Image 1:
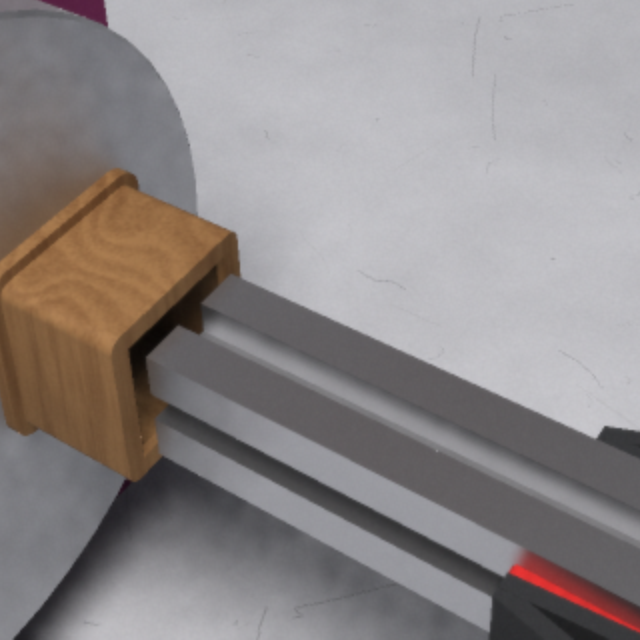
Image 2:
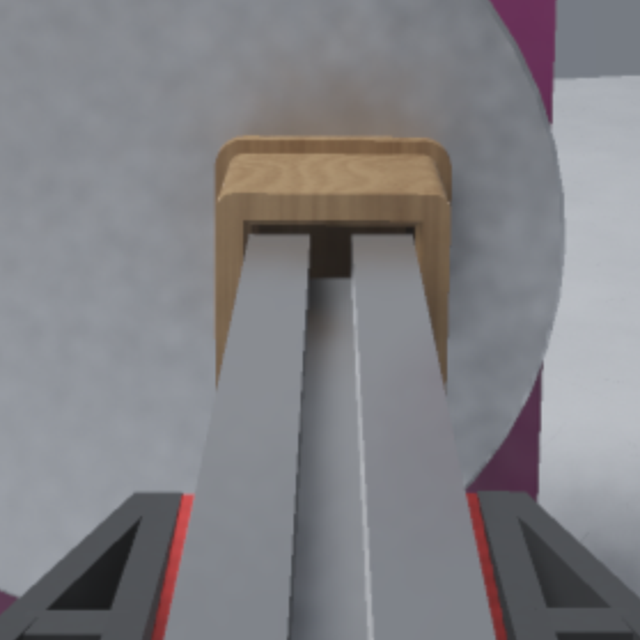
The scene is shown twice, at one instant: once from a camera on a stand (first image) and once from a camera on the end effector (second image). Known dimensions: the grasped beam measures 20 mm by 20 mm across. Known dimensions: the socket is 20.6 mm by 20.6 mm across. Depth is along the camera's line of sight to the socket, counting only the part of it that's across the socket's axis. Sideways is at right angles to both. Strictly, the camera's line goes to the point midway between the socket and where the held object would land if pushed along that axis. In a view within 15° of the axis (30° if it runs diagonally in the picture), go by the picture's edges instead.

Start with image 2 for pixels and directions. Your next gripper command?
It's lined up and straight, so push it straight in.
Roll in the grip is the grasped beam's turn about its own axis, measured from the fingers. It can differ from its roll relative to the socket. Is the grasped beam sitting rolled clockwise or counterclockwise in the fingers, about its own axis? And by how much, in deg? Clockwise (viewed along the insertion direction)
0 degrees
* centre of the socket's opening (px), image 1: (184, 356)
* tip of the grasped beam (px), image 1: (195, 363)
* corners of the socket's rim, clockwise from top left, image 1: (133, 349), (221, 264), (230, 362), (147, 448)
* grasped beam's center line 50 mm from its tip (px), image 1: (494, 511)
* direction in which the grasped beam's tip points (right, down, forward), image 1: [-0.82, -0.29, 0.49]
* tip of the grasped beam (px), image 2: (330, 313)
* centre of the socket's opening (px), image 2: (332, 306)
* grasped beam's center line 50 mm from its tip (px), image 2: (329, 517)
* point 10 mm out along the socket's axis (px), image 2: (332, 336)
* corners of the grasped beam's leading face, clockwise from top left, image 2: (249, 234), (412, 235), (409, 389), (249, 389)
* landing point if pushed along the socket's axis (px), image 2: (330, 306)
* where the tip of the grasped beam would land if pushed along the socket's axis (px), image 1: (183, 357)
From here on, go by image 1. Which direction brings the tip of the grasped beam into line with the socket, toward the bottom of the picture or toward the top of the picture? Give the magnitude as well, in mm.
up, 0.2 mm
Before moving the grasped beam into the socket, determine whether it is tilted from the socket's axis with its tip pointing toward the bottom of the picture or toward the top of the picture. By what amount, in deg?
0 degrees
